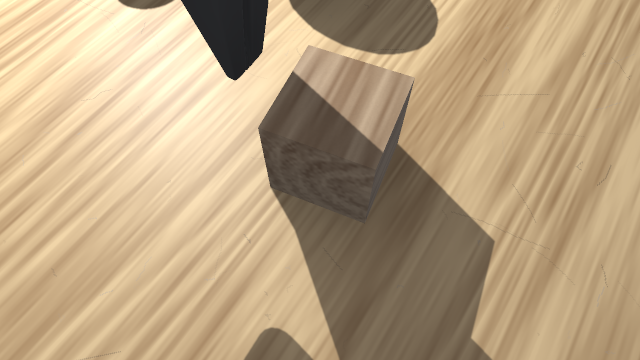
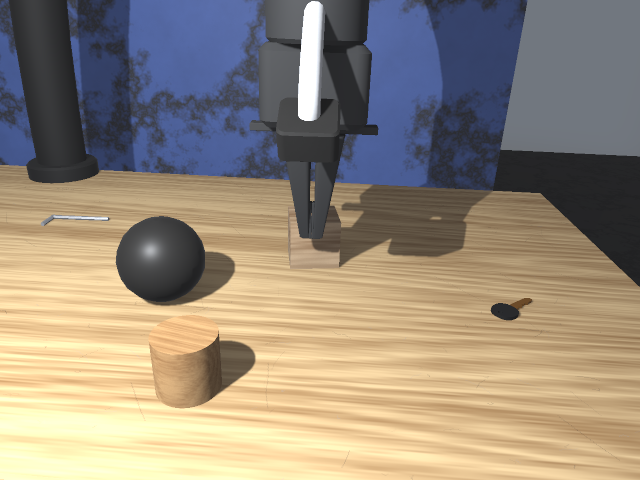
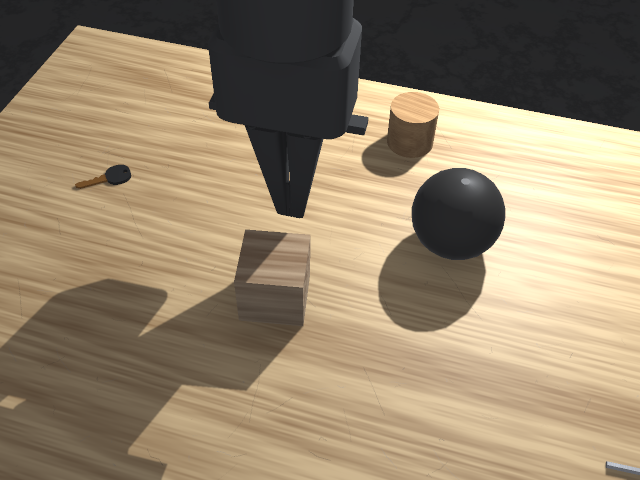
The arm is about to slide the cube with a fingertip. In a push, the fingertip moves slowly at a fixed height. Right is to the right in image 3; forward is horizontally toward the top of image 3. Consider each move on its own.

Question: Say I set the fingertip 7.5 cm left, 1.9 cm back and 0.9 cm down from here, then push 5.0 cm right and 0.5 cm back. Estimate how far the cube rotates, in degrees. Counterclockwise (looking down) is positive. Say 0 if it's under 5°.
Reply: -22

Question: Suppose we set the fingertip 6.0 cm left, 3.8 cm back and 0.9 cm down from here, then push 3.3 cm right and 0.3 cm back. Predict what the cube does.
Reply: It slides along with almost no turn.

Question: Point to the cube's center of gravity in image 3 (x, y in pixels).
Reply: [274, 277]

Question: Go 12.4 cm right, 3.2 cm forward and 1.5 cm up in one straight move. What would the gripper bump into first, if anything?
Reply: The ball

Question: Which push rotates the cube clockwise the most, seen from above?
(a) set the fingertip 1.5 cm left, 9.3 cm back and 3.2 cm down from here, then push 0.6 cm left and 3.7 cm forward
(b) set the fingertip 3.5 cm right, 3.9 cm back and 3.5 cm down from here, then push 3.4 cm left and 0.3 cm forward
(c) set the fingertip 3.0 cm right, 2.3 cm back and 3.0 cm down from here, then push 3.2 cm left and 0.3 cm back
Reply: (a)
